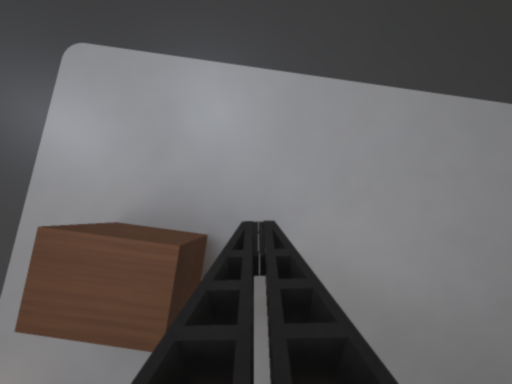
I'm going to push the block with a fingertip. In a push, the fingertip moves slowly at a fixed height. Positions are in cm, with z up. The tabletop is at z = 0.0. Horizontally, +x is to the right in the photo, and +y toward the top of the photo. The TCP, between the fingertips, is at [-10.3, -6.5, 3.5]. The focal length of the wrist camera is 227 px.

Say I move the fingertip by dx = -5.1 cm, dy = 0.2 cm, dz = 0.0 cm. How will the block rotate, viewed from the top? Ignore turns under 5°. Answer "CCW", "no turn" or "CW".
no turn

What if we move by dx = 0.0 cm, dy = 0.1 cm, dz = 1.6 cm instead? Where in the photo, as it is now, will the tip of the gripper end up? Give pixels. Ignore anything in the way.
[258, 231]

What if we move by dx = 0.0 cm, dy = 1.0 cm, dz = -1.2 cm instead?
[258, 209]
